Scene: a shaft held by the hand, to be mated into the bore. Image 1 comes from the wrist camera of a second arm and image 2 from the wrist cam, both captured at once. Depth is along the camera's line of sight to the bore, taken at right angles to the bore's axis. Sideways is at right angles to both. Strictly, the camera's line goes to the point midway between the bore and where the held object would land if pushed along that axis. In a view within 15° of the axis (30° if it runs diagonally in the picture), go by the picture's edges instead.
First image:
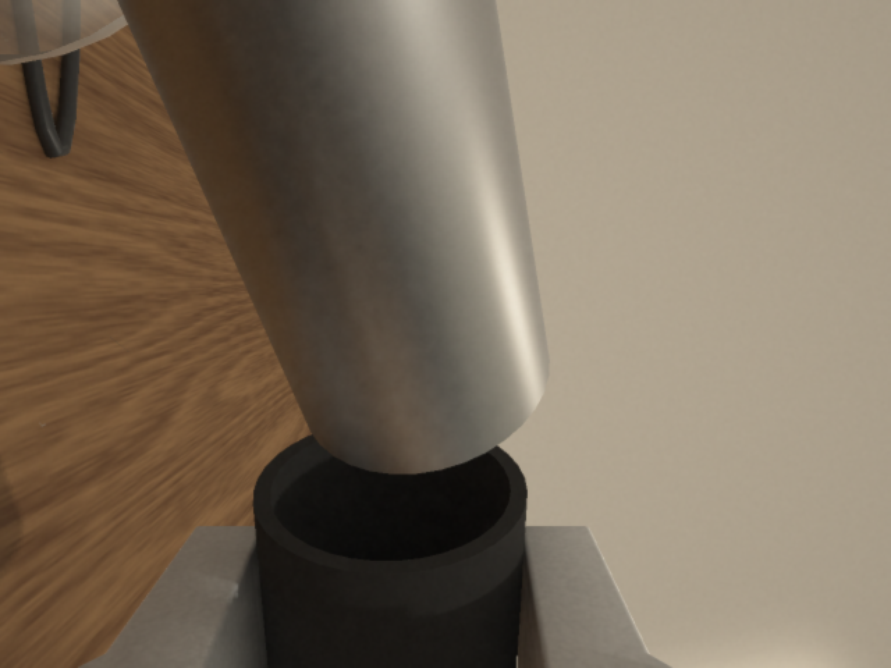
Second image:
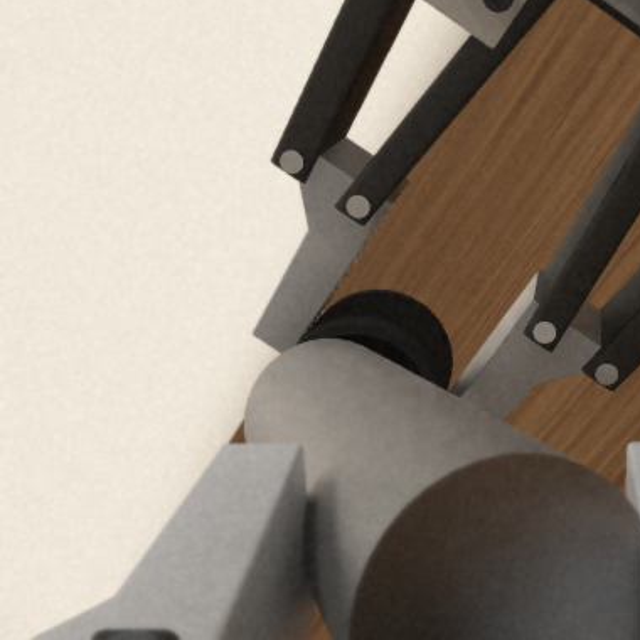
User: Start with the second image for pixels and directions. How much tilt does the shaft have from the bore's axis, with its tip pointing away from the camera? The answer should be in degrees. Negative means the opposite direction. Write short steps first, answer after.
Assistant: Tip at x=326, y=417
50 mm back along its center line: x=384, y=480
If it were straight, that would be at x=252, y=543
The difference has a component of 103.6 px closer to the camera
At about 7.03 px/mm, that's 103.6 / 7.03 = 14.7 mm
Its back end leans asin(14.7 / 50) = 17° that way, so its tip points farther from the camera
Final answer: 17

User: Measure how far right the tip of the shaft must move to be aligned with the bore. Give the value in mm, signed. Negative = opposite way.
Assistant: 3.9

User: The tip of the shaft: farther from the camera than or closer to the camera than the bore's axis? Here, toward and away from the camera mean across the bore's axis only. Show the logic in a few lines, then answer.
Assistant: The second image: tip at x=326, y=417, bore at x=355, y=406
The first image: tip at x=424, y=373, bore at x=391, y=484
Let g be the gap along the axis, d the offset away from the second image's camera, and s the offset to the right in the second image
s ≈ -3.9 mm
In the second image it looks 4.1 mm out along the axis: 0.35 g + 0.93 d + 0.02 s = 4.1
In the first image it looks 12.5 mm out along the axis: 0.83 g + 0.55 d - 0.02 s = 12.5
Solving: g = 16.0 mm, d = -1.5 mm
Final answer: closer

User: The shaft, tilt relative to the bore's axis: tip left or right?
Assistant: left
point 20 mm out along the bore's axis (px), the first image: x=389, y=336
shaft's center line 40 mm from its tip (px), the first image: x=327, y=41
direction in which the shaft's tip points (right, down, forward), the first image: [0.19, 0.73, 0.66]
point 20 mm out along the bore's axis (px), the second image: x=337, y=442
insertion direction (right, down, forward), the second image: [-0.01, -0.16, 0.99]
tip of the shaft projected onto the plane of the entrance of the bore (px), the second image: x=341, y=391
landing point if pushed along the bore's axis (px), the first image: x=423, y=490
